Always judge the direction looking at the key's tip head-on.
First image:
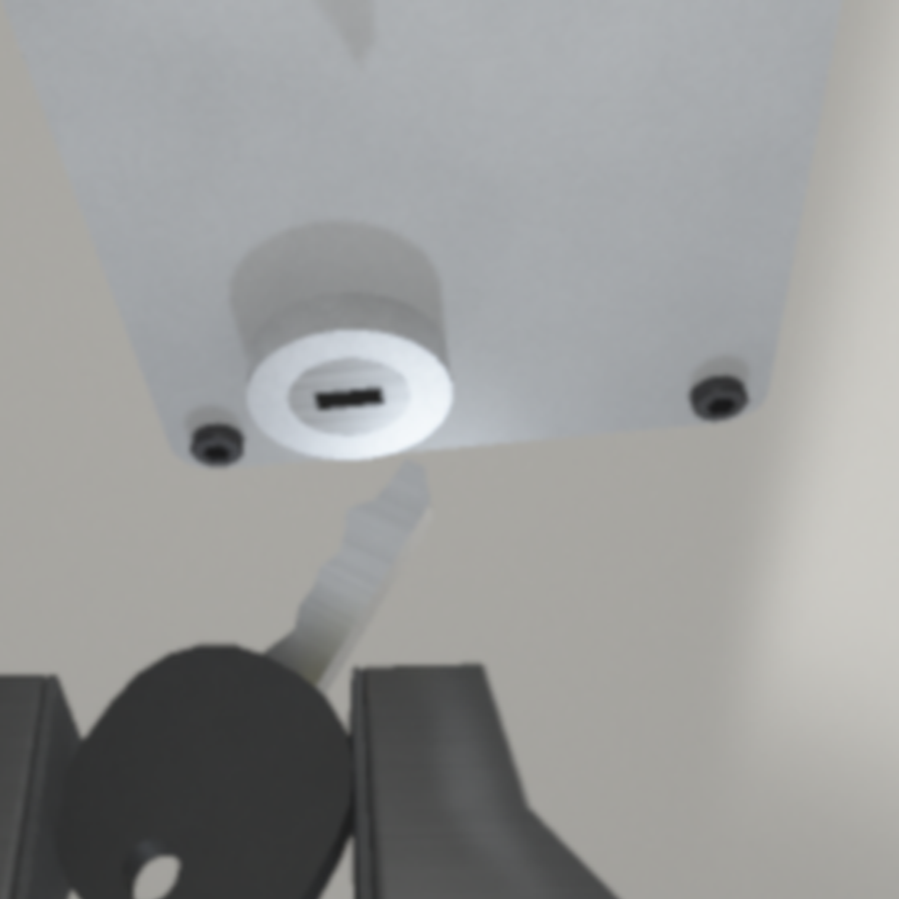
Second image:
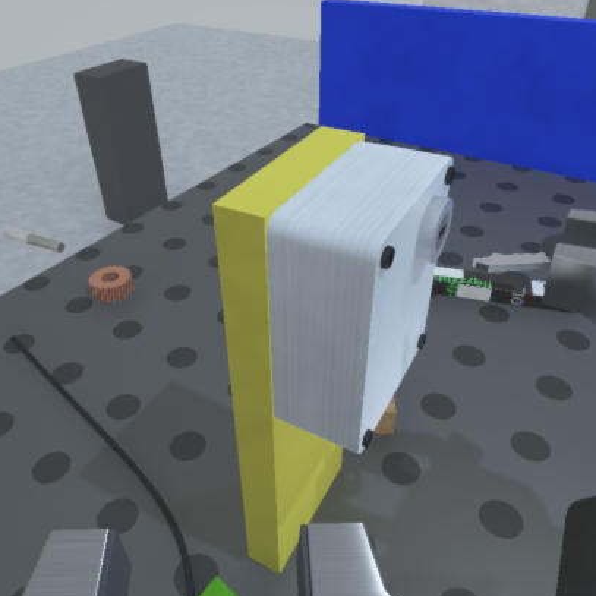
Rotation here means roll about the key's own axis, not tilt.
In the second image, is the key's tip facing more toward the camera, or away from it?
Toward
